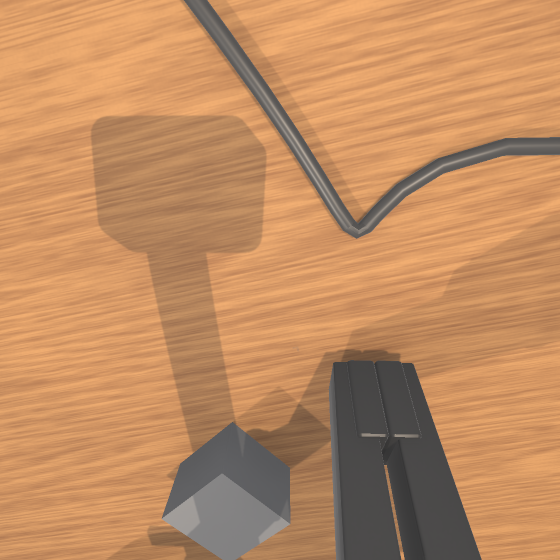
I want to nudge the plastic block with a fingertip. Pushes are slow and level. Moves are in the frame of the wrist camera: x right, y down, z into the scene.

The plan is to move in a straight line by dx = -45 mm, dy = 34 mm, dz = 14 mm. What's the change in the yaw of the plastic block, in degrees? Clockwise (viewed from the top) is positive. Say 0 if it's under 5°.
-23

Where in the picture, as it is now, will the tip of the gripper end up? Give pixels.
(234, 461)

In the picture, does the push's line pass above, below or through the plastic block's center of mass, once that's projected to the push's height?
Above it

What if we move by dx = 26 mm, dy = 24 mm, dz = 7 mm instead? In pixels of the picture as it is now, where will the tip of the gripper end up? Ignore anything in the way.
(441, 442)

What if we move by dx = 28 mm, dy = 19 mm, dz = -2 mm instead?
(459, 438)
